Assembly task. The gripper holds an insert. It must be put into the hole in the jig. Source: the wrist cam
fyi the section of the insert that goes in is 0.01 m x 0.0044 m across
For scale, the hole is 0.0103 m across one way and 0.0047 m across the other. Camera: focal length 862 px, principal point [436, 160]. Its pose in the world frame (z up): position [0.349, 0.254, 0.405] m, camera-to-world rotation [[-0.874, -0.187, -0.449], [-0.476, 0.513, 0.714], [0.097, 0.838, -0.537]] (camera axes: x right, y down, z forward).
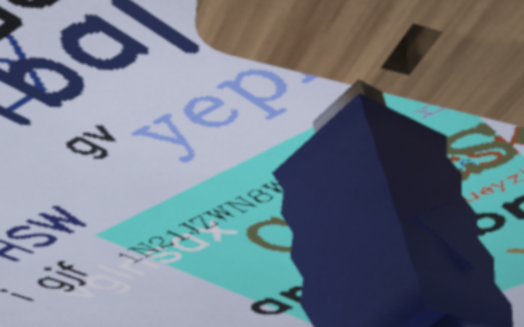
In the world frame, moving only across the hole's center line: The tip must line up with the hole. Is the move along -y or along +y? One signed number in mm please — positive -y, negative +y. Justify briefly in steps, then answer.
Move right ≈ 9.6 mm, along [-0.88, -0.47, 0.00]
Move farther from the camera ≈ -3.7 mm, along [-0.47, 0.88, 0.00]
y: 9.6 × -0.47 + -3.7 × 0.88 = -7.8 mm
So: +7.8
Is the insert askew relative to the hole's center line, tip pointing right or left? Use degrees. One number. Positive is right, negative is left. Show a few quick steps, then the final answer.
Tip at [346, 105]
30 mm back along its center line: [400, 286]
If it were straight, that would be at [356, 304]
The difference has a component of 46.0 px right
At about 8.32 px/mm, that's 46.0 / 8.32 = 5.5 mm
Its rear end leans asin(5.5 / 30) = 11° that way, so its tip points left
So: -11
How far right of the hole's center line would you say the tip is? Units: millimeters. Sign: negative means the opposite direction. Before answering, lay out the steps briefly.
Tip at [346, 105], hole at [411, 50]
Gap along the axis ≈ 6.0 mm
Pushed straight in, it lands at [344, 71]
Its miss has a component of 67.7 px left
Scale that way ≈ 7.04 px/mm
Offset = 67.7 / 7.04 = 9.6 mm
So: -9.6
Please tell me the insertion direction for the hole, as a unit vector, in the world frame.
[0.00, 0.00, -1.00]
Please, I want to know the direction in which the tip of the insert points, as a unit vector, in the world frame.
[0.12, 0.16, -0.98]
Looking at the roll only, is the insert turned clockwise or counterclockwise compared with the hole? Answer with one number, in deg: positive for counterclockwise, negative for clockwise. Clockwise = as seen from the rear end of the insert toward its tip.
-19
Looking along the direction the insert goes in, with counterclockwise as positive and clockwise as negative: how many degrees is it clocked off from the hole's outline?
-19°
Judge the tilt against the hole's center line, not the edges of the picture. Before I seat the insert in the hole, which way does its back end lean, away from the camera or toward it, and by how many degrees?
Toward the camera, by 5 degrees.
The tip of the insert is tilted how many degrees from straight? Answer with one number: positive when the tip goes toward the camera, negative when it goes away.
-5°
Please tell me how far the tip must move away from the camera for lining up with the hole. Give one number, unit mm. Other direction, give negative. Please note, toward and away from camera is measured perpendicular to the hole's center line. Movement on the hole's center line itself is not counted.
-3.7
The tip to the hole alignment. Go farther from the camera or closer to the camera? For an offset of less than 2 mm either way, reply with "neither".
Closer
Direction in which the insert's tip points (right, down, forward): [-0.28, -0.76, 0.59]
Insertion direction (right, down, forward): [-0.10, -0.84, 0.54]
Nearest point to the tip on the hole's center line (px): [414, 83]
